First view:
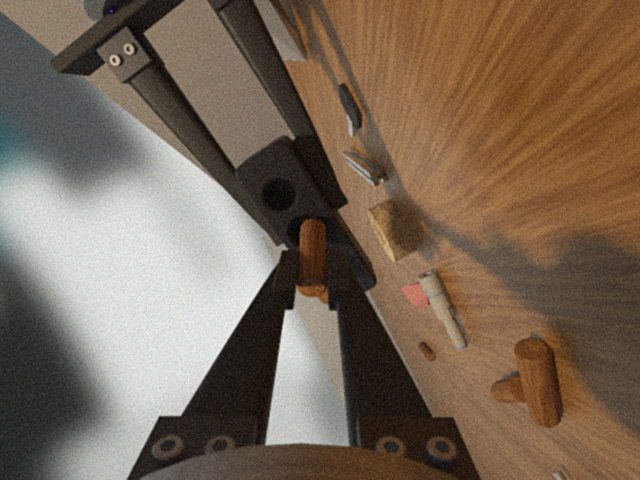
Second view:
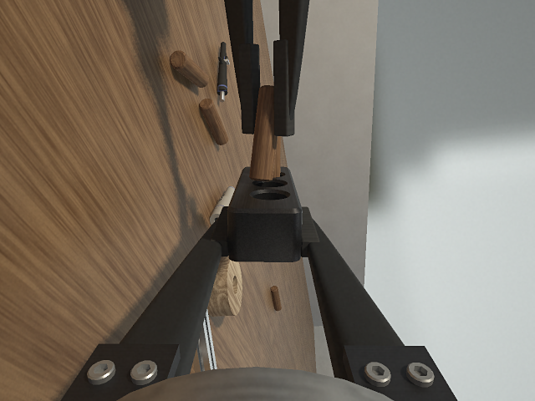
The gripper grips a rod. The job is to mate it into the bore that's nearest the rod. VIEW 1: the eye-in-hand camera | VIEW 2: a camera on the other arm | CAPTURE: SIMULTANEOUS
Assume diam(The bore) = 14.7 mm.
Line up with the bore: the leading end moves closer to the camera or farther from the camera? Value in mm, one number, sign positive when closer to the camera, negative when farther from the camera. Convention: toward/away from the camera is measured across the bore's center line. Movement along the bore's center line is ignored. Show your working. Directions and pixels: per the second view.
The second view: leading end at (260, 180), bore at (269, 182)
The first view: leading end at (313, 228), bore at (304, 232)
Let g be the gap along the axis, d the offset away from the second view's camera, and s the offset to the right in the second view
s ≈ -4.5 mm
In the second view it looks 1.1 mm out along the axis: 0.97 g + 0.23 d = 1.1
In the first view it looks -2.1 mm out along the axis: 0.33 g + 0.74 d + 0.59 s = -2.1
Solving: g = 1.1 mm, d = 0.3 mm
Answer: 0.3

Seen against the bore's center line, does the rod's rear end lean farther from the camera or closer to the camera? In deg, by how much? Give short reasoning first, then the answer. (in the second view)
If it were straight, the rod would be seen about 77° from end-on
It's seen about 87° from end-on
Its rear end leans 87 - 77 = 10° farther from the camera, so its leading end points closer to the camera
Answer: Farther, 10°

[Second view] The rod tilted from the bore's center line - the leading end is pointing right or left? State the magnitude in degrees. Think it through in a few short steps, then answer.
Leading end at (260, 180)
30 mm back along its center line: (267, 117)
If it were straight, that would be at (260, 116)
The difference has a component of 7.4 px right
At about 2.15 px/mm, that's 7.4 / 2.15 = 3.4 mm
Its rear end leans asin(3.4 / 30) = 7° that way, so its leading end points left
Answer: Left, 7°

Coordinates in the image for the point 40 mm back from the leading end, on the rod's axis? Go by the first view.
(311, 281)

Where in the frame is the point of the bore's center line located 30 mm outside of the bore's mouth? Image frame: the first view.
(302, 257)

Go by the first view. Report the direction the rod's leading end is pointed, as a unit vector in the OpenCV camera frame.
[0.00, -0.54, 0.84]

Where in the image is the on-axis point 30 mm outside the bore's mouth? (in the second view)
(270, 119)

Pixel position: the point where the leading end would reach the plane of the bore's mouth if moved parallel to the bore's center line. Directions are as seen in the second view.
(260, 182)

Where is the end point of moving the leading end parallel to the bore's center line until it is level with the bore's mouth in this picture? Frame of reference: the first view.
(313, 227)

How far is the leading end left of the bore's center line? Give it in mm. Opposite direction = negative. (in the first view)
-3.7

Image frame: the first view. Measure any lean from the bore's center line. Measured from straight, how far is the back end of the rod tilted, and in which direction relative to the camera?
12°, away from the camera

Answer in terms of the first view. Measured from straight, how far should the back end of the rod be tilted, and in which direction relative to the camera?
12°, toward the camera
